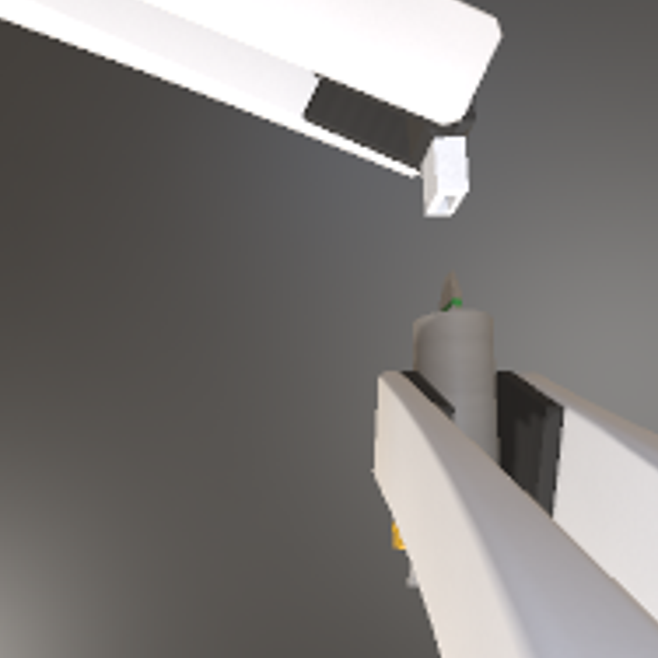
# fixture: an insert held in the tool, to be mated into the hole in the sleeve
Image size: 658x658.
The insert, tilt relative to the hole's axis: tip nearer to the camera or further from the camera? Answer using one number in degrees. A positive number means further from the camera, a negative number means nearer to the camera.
3
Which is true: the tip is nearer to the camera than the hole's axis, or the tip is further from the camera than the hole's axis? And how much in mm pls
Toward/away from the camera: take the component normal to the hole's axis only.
further, 1 mm
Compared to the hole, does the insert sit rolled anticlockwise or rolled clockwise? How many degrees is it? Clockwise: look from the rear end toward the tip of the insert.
Unclear from this view: somewhere between 18° clockwise and 12° anticlockwise. A closer look or another angle would help.
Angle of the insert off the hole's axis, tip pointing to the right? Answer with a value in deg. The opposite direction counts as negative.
2
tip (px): (449, 274)
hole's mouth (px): (446, 204)
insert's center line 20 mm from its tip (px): (454, 398)
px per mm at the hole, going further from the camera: 1.9
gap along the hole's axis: 11 mm
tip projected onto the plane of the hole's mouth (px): (444, 207)
